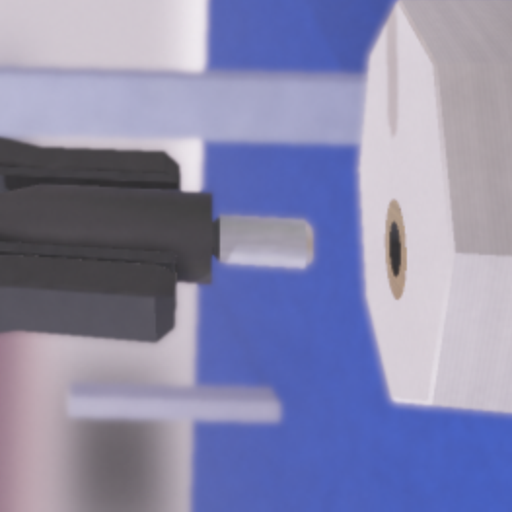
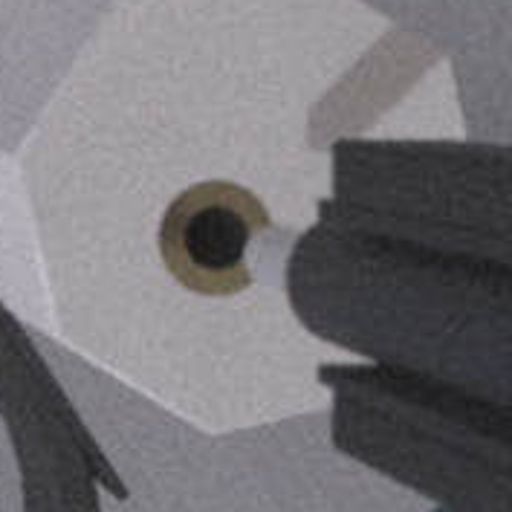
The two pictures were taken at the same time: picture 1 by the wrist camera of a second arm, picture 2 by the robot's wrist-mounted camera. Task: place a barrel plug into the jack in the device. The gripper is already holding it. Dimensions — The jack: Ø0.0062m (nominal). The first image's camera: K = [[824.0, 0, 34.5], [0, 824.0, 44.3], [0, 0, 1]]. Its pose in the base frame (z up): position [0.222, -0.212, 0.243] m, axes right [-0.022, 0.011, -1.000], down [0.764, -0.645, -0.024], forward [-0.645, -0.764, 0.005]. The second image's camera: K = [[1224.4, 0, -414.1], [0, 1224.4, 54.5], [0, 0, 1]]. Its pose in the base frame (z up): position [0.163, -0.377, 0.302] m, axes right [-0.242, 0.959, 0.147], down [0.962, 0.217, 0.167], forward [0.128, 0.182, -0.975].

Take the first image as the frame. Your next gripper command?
It's lined up and straight, so guide it straight in.
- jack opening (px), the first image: (395, 248)
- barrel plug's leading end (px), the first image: (311, 244)
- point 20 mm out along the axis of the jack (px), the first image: (211, 238)
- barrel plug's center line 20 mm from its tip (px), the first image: (135, 233)
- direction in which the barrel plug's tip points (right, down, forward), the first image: [0.98, 0.01, -0.21]
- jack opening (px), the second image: (216, 238)
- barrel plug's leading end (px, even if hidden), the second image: (270, 254)
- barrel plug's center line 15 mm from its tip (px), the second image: (387, 289)
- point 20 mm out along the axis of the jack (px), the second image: (353, 279)
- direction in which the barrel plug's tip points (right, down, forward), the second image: [-0.02, -0.01, 1.00]
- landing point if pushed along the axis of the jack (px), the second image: (216, 238)
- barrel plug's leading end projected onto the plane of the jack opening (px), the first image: (395, 248)
